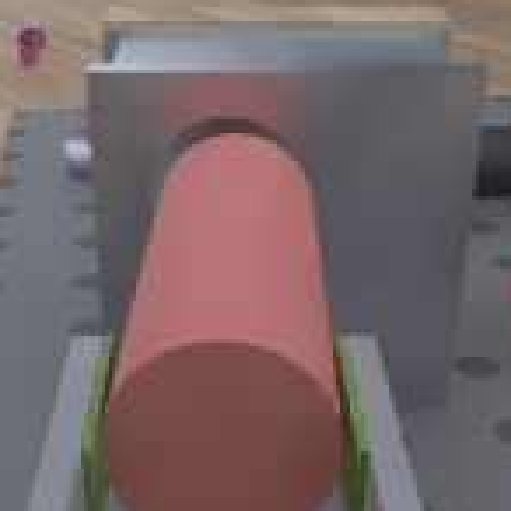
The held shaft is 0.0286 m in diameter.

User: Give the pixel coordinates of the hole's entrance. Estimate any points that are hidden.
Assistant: (227, 192)
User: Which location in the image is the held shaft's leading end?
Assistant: (235, 209)
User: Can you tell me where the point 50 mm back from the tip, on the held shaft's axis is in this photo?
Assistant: (229, 319)
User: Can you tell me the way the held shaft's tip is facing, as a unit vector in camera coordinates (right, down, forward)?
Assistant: [0.03, -0.49, 0.87]
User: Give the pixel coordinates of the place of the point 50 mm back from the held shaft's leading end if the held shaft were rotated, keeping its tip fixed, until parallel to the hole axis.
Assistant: (240, 325)
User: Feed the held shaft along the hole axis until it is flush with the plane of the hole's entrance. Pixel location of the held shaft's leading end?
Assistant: (235, 201)
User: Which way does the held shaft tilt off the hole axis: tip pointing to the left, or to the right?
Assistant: Right
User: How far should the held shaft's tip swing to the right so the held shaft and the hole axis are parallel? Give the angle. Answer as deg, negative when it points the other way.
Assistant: -2
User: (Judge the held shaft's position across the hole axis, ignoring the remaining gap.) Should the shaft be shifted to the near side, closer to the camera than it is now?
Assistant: Yes
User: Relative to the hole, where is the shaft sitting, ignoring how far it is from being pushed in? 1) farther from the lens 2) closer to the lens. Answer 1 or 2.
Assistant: 1
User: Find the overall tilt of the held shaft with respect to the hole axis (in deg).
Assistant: 2 deg
